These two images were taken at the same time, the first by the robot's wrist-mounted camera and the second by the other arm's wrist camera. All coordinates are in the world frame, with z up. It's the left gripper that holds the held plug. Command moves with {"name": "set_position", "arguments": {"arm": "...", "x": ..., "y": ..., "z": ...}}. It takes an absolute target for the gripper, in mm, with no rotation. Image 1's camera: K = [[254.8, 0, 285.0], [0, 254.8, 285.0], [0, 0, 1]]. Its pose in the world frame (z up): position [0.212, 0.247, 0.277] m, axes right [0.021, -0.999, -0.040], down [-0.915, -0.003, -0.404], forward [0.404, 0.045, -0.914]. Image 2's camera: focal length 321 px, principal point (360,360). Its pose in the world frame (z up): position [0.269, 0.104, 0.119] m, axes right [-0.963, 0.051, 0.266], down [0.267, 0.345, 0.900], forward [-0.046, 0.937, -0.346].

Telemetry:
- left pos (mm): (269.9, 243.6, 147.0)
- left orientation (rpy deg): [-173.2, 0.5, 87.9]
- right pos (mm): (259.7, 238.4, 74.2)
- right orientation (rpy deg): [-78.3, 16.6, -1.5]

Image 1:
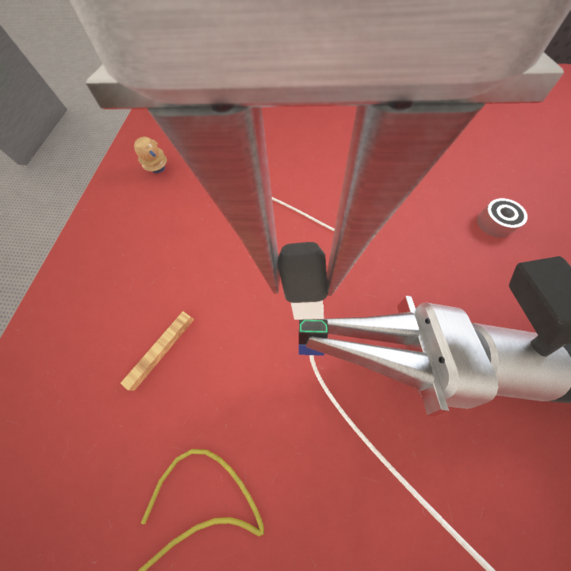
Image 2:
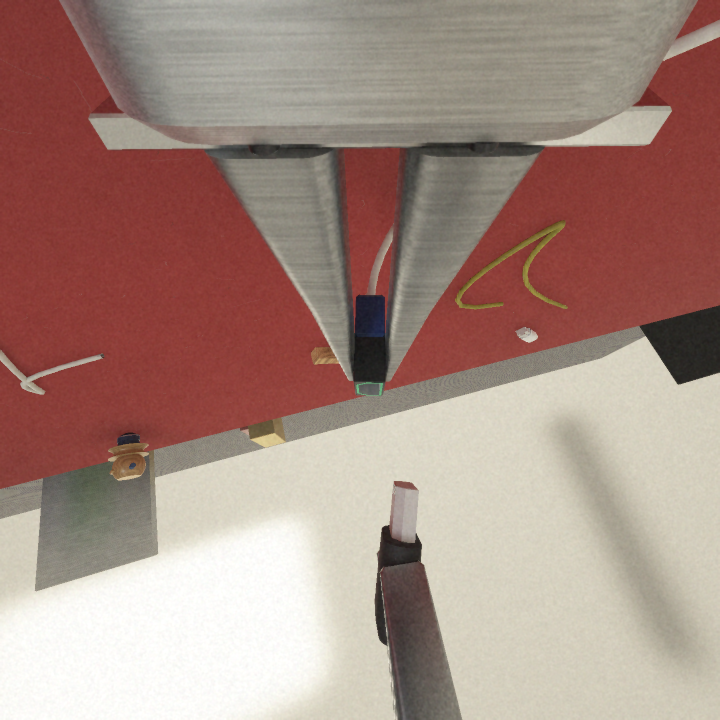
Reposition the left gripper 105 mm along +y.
{"name": "set_position", "arguments": {"arm": "left", "x": 269.9, "y": 348.6, "z": 147.0}}
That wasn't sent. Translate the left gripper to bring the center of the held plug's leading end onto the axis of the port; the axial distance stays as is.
{"name": "set_position", "arguments": {"arm": "left", "x": 283.5, "y": 238.5, "z": 142.9}}
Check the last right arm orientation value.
[-78.3, 16.6, -1.5]
